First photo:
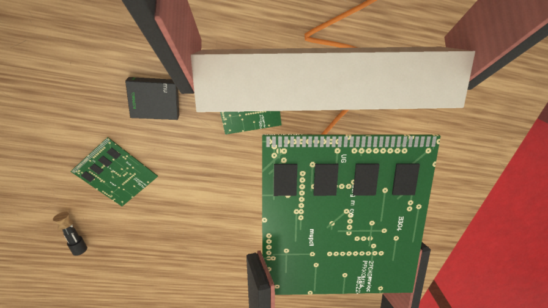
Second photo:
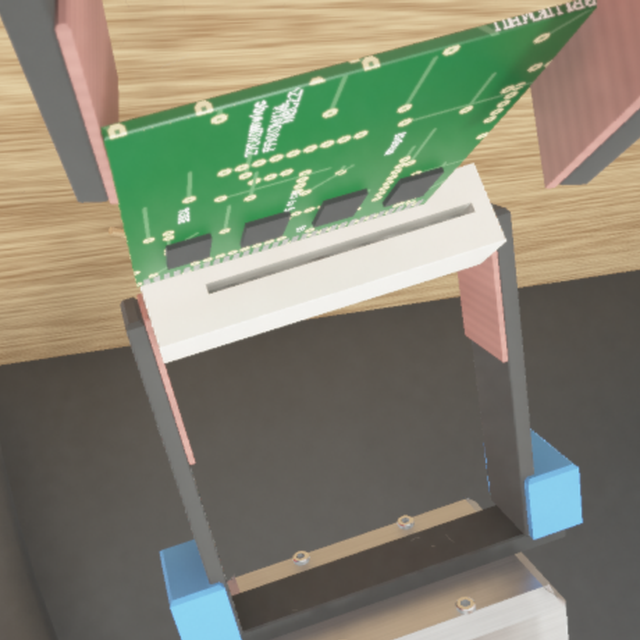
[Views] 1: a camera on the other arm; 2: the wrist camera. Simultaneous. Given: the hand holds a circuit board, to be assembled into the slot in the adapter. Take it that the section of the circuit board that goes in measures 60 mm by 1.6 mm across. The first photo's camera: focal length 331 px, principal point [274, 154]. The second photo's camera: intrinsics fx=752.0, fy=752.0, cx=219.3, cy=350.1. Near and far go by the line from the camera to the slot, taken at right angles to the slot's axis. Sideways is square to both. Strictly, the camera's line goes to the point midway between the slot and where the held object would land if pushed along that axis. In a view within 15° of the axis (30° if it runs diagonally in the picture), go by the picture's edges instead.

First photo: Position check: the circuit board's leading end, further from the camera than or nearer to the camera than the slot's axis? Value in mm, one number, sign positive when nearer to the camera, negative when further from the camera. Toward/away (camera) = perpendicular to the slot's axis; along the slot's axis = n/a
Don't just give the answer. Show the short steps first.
The first photo: leading end at [351, 134], slot at [311, 103]
The second photo: leading end at [282, 241], slot at [342, 247]
Let g be the gap along the axis, d the offset away from the first photo's camera, and s the offset to the right in the first photo
s ≈ 13.6 mm
In the first photo it looks 10.2 mm out along the axis: 0.97 g - 0.22 d + 0.01 s = 10.2
In the second photo it looks -11.0 mm across the axis (right is positive): -0.85 d - 0.53 s = -11.0
Solving: g = 11.4 mm, d = 4.5 mm
Final answer: -4.5
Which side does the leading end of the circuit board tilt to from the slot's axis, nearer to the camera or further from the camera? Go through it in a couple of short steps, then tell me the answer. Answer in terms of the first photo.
Leading end at [351, 134]
50 mm back along its center line: [340, 260]
If it were straight, that would be at [341, 256]
The difference has a component of 4.3 px nearer to the camera
At about 1.69 px/mm, that's 4.3 / 1.69 = 2.5 mm
Its rear end leans asin(2.5 / 50) = 3° that way, so its leading end points further from the camera
Final answer: further
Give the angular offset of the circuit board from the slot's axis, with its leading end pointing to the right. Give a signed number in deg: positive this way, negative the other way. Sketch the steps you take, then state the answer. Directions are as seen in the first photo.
Leading end at [351, 134]
50 mm back along its center line: [340, 260]
If it were straight, that would be at [341, 256]
The difference has a component of 1.4 px to the left
At about 2.65 px/mm, that's 1.4 / 2.65 = 0.5 mm
Its rear end leans asin(0.5 / 50) = 1° that way, so its leading end points to the right
Final answer: 1
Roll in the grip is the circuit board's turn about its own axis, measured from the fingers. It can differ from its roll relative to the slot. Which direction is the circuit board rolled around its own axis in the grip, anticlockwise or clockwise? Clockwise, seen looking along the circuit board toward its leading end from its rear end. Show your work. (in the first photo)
Across its leading end, its midline runs from [264, 134] to [436, 134]
Square in the fingers, that would run from [268, 141] to [423, 129]
So it's rolled about 15° anticlockwise
Final answer: anticlockwise
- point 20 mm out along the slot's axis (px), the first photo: [309, 161]
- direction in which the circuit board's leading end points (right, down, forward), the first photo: [0.01, -0.95, -0.32]
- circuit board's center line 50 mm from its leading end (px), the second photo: [333, 126]
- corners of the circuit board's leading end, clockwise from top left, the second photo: [139, 278], [416, 198], [419, 205], [142, 286]
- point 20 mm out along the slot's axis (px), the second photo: [361, 211]
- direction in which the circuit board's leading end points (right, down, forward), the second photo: [-0.05, 0.16, 0.99]
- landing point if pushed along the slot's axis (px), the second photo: [277, 259]
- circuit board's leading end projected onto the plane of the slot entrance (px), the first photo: [354, 101]
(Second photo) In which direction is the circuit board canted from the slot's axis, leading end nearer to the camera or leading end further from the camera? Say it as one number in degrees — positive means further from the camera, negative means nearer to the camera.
1
